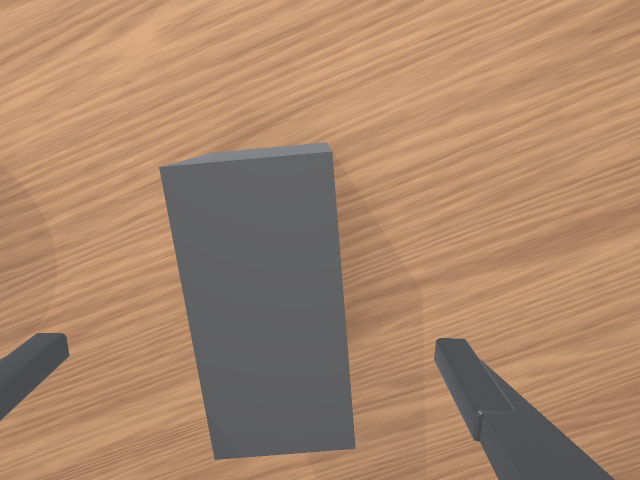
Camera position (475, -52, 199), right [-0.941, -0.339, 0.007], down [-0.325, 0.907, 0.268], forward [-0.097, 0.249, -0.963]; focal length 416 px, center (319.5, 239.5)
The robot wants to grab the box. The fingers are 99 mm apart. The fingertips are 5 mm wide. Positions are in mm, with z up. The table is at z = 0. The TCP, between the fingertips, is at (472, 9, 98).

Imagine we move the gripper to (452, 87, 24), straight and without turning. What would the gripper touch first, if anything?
Nothing

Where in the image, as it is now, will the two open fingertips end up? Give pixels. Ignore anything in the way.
(164, 413) and (365, 415)

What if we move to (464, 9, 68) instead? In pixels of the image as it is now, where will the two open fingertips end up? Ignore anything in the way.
(140, 306) and (429, 310)

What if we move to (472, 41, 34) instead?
(138, 332) and (365, 335)
